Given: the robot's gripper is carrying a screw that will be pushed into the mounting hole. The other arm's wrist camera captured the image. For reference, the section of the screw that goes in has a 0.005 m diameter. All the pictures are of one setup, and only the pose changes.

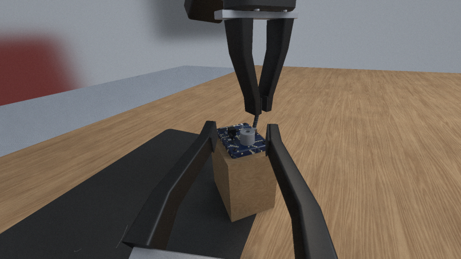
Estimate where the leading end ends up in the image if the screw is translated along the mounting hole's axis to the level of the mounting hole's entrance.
(254, 129)

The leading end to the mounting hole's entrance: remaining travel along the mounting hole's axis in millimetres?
3.6 mm

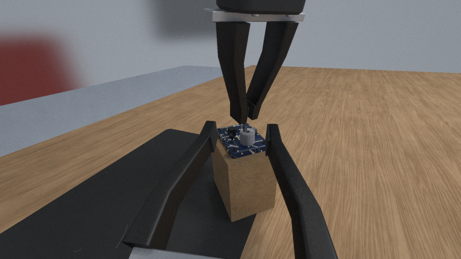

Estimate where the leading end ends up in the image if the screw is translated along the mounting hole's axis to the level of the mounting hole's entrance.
(245, 133)

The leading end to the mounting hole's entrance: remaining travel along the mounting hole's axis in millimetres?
3.5 mm

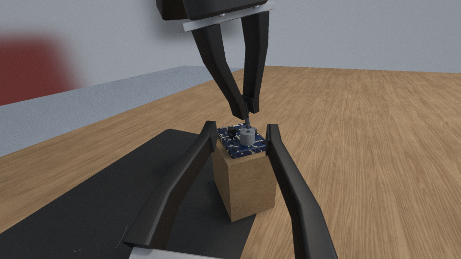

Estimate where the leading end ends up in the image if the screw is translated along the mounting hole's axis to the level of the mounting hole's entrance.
(248, 131)

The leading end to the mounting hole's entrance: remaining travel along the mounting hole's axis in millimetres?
4.3 mm

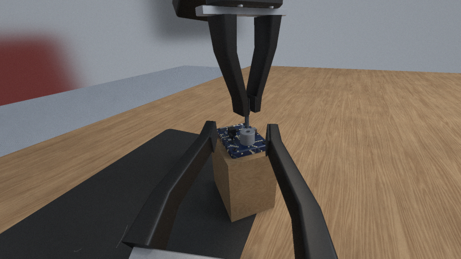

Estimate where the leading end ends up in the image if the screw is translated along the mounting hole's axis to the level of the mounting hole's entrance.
(246, 131)

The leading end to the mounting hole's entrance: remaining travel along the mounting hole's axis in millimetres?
5.5 mm

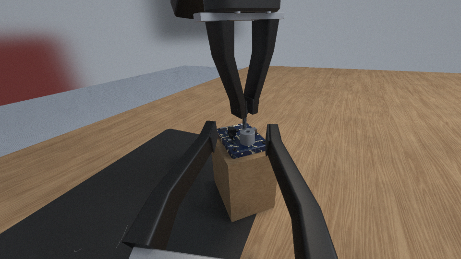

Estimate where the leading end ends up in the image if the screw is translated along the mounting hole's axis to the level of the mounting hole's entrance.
(244, 130)

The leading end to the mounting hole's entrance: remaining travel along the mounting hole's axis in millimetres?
2.1 mm

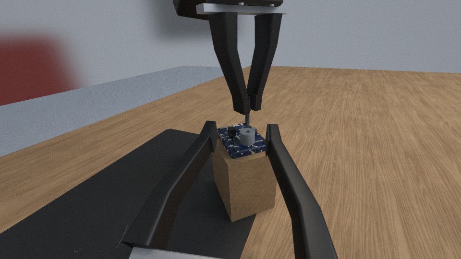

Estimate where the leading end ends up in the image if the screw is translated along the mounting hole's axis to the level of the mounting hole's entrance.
(247, 131)

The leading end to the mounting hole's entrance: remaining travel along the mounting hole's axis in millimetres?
6.9 mm

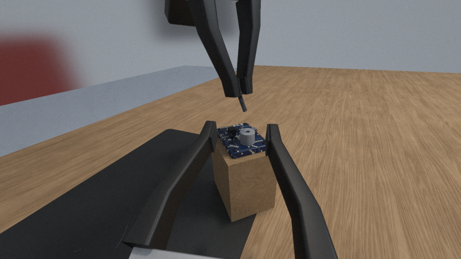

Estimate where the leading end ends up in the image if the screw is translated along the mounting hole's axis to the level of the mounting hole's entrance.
(245, 130)

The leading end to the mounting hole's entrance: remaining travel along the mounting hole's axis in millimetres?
24.8 mm

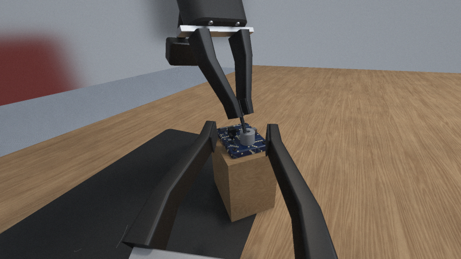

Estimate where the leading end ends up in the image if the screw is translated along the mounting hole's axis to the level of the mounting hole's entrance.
(245, 133)

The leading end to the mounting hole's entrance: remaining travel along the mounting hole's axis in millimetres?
1.0 mm
